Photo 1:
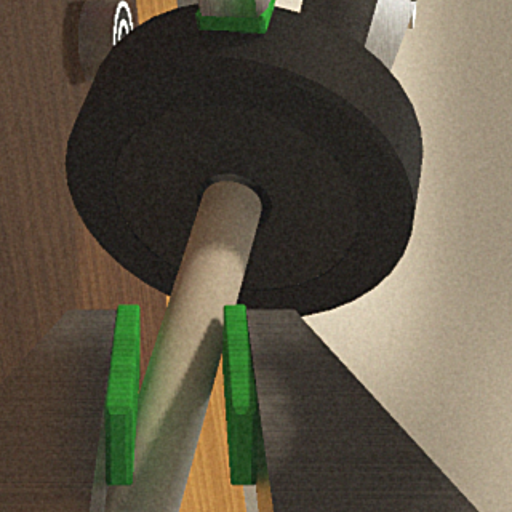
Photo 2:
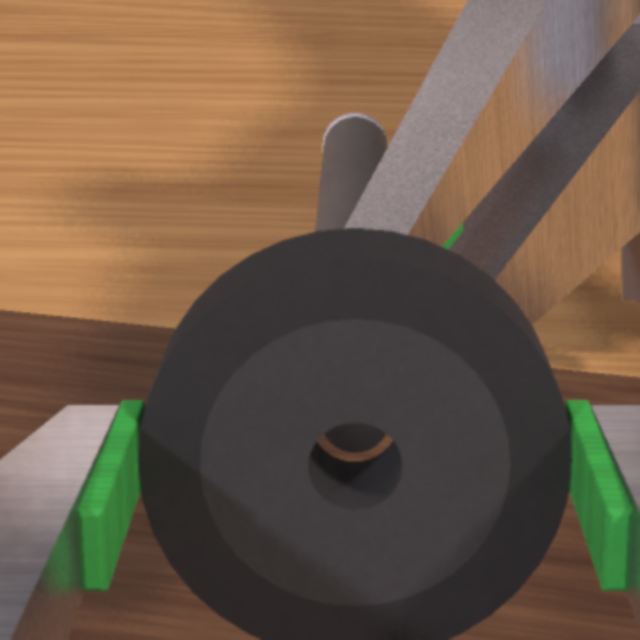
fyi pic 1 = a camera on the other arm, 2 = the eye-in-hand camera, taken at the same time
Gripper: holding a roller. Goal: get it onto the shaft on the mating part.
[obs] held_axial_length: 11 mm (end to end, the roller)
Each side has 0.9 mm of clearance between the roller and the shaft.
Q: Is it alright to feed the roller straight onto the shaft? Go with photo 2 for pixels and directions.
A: Yes. It's lined up and straight, so push it straight on.
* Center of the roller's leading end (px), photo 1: (234, 202)
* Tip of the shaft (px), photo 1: (232, 203)
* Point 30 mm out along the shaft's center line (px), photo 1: (280, 42)
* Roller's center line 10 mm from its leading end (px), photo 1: (251, 143)
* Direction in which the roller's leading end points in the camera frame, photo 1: [-0.23, 0.65, -0.73]
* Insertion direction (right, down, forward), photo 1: [-0.23, 0.64, -0.73]
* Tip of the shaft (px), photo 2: (355, 421)
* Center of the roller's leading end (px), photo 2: (354, 420)
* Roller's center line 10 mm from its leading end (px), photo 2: (355, 463)
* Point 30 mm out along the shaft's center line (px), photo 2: (355, 572)
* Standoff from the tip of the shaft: 0.2 mm
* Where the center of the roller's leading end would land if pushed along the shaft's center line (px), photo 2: (354, 419)
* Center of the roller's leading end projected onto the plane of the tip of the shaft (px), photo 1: (233, 204)
